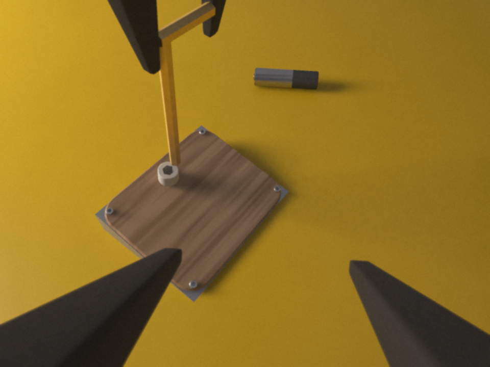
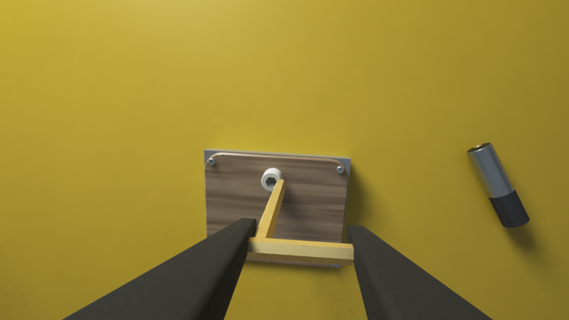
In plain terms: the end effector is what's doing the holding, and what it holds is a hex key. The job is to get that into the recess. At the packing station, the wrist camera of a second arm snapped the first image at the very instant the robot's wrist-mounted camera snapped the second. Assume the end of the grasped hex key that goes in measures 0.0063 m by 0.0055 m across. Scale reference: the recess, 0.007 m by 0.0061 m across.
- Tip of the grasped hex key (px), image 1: (175, 162)
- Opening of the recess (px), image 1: (168, 170)
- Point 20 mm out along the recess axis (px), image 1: (167, 150)
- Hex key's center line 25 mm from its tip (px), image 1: (172, 133)
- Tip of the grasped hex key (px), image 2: (281, 184)
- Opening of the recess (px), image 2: (271, 182)
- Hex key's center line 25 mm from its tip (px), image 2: (276, 196)
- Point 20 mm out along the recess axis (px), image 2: (265, 195)
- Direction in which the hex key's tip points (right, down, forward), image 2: [0.07, -0.17, 0.98]
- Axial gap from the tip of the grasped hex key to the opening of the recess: 1.6 mm
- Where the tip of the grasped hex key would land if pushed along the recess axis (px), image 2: (281, 183)
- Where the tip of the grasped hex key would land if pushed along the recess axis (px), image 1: (175, 163)
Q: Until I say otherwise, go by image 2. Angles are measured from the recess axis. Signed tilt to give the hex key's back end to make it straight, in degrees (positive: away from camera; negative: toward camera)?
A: +6°
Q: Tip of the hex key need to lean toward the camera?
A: Yes
